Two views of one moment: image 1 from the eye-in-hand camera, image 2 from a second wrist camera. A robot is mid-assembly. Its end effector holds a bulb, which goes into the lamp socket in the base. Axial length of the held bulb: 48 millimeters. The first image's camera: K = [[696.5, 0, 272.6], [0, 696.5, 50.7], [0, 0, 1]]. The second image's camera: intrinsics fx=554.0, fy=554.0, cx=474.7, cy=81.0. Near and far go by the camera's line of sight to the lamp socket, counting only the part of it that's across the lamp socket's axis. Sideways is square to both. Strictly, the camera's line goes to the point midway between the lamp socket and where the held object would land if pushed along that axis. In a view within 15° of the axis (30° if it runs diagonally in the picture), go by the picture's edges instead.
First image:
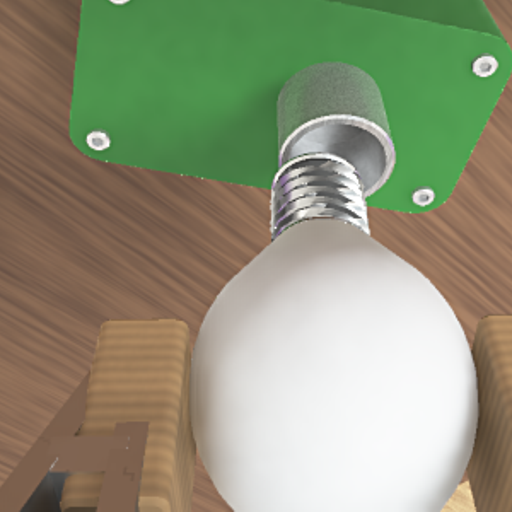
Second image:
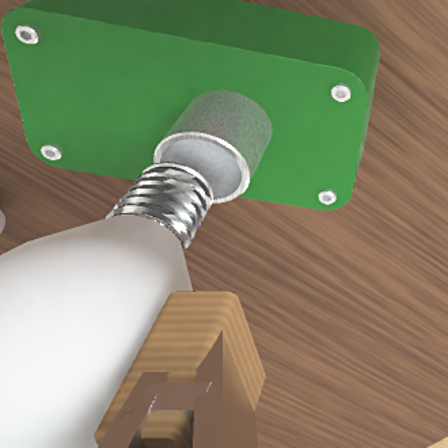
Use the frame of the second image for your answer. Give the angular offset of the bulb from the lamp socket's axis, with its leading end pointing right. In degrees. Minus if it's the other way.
+1

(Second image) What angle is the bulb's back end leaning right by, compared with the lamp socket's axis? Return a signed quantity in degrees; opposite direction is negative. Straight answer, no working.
-1

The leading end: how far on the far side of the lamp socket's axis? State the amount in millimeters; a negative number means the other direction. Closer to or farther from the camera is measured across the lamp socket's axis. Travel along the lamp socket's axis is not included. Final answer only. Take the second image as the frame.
+3

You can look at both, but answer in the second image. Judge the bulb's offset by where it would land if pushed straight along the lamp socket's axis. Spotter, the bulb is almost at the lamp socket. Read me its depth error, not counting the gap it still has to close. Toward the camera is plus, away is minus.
-3 mm
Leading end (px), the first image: (316, 185)
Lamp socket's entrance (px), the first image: (337, 163)
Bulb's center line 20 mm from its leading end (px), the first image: (324, 293)
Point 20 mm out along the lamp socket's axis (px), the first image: (350, 264)
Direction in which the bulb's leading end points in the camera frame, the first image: [0.00, -0.52, 0.85]
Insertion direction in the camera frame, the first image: [-0.01, -0.52, 0.85]
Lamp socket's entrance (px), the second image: (201, 170)
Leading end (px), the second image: (178, 187)
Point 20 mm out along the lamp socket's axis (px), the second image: (151, 251)
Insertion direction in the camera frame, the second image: [-0.01, -0.52, 0.85]
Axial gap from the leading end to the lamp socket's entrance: 3 mm
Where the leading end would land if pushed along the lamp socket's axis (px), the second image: (186, 175)
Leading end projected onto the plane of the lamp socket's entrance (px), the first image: (315, 169)

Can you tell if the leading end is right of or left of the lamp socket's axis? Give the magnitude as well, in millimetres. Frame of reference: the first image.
Left, 3 mm

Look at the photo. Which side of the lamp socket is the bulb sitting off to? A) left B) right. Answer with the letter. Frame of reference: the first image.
A
